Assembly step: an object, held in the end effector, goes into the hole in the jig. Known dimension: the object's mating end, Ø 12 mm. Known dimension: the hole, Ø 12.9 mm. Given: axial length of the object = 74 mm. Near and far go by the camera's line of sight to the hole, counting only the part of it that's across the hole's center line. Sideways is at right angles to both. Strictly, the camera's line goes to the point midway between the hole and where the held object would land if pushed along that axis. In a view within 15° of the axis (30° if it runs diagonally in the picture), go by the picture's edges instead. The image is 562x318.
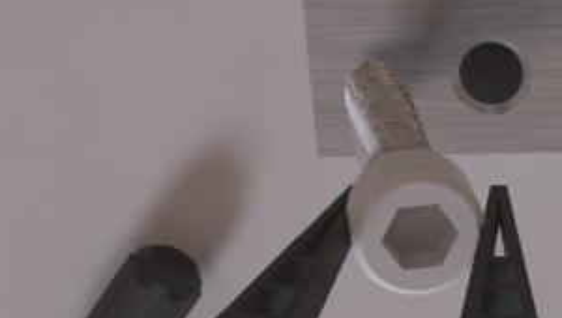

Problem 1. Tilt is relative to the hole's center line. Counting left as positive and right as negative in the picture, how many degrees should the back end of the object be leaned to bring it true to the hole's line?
13°
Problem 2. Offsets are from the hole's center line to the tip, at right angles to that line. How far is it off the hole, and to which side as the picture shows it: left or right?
19 mm to the left
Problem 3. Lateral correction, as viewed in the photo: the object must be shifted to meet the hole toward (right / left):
Right
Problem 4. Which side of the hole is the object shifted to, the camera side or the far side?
The far side, 11 mm.
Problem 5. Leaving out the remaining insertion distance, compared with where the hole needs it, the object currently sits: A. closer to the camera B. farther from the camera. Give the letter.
B
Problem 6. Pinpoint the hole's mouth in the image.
(490, 75)
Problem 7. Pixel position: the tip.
(374, 89)
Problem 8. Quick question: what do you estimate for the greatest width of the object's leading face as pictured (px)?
60 px
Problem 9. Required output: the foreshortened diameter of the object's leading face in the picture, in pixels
57 px
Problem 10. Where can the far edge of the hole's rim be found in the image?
(477, 103)
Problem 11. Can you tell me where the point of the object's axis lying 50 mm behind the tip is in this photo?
(402, 178)
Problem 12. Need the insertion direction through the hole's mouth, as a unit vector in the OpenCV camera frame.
[-0.01, -0.32, 0.95]
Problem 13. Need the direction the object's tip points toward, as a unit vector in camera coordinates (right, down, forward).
[-0.25, -0.35, 0.90]
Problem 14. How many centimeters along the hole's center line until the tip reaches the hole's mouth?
Unclear when looking along the axis: about 0 to 2.5 cm. A side view would help.
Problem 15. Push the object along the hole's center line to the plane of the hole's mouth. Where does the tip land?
(380, 80)
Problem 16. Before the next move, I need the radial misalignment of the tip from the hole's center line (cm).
2.2 cm
